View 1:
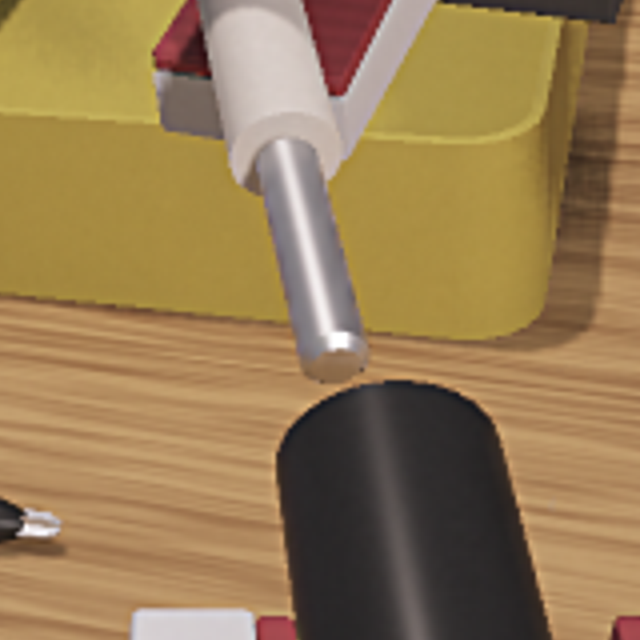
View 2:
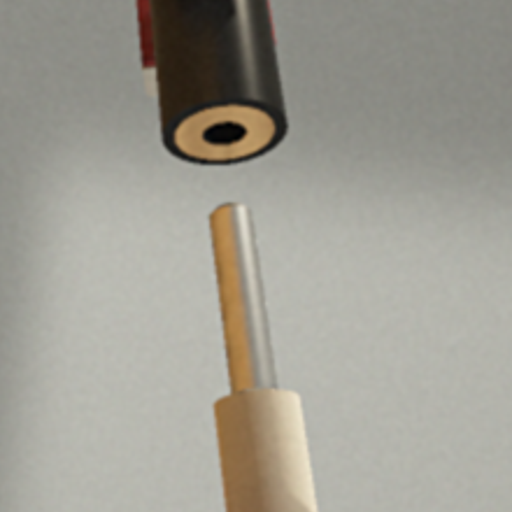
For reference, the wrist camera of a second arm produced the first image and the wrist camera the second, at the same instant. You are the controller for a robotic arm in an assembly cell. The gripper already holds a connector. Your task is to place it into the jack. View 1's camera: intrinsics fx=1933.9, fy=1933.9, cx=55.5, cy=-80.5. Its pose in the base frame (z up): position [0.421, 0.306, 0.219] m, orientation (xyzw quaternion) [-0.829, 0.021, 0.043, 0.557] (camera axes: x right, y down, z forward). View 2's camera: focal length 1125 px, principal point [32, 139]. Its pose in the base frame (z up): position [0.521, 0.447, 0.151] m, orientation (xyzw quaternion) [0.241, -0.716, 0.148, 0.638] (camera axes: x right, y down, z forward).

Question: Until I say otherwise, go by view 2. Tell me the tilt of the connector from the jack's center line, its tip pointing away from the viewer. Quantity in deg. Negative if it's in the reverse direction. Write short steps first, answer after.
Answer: If it were straight, the connector would be seen about 62° from end-on
It's seen about 65° from end-on
Its tail end leans 65 - 62 = 3° away from the viewer, so its tip points toward the viewer
Answer: -3
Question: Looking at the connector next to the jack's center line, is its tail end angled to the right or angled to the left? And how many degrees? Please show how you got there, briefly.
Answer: Tip at [229, 209]
20 mm back along its center line: [259, 425]
If it were straight, that would be at [256, 422]
The difference has a component of 2.8 px to the right
At about 12.27 px/mm, that's 2.8 / 12.27 = 0.2 mm
Its tail end leans asin(0.2 / 20) = 1° that way, so its tip points to the left
Answer: right, 1°
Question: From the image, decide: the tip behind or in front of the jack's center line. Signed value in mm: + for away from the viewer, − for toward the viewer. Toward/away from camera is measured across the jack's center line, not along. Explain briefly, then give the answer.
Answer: View 2: tip at [229, 209], jack at [224, 133]
View 1: tip at [336, 366], jack at [388, 461]
Let g be the gap along the axis, d the offset away from view 2's camera, and s the offset to the right in view 2
s ≈ -0.4 mm
In view 2 it looks 7.0 mm out along the axis: 0.85 g + 0.53 d = 7.0
In view 1 it looks -1.8 mm across the axis (right is positive): -0.97 d + 0.26 s = -1.8
Solving: g = 7.1 mm, d = 1.7 mm
Answer: 1.7
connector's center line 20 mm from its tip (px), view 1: [281, 136]
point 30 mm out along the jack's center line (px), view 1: [319, 107]
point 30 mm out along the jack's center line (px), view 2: [264, 450]
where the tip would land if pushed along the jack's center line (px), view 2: [221, 143]
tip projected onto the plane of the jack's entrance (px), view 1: [354, 466]
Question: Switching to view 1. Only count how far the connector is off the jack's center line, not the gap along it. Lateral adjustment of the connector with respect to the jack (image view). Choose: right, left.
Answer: Right
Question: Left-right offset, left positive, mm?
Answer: 1.8 mm
